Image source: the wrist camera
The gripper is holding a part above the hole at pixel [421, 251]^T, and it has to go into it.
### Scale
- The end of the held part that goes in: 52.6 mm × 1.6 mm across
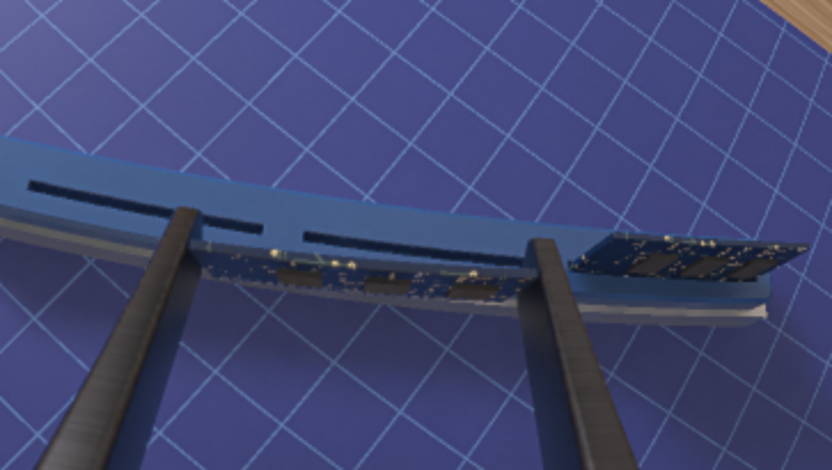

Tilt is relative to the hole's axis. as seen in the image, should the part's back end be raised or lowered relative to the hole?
it should be raised.

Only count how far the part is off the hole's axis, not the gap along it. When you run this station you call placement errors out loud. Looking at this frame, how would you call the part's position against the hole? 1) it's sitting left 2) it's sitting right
1

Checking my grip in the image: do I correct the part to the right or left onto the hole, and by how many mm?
Right, 20.4 mm

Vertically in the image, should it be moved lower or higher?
Higher

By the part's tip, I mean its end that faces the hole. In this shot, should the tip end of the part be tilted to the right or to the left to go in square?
It should be tilted to the left.

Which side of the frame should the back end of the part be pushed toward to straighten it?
Right
